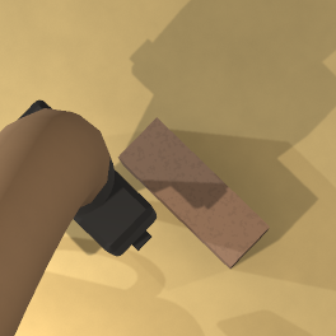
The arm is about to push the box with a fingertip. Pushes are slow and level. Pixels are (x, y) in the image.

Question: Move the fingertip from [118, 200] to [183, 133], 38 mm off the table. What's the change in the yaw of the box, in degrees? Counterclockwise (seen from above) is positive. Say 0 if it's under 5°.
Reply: -41
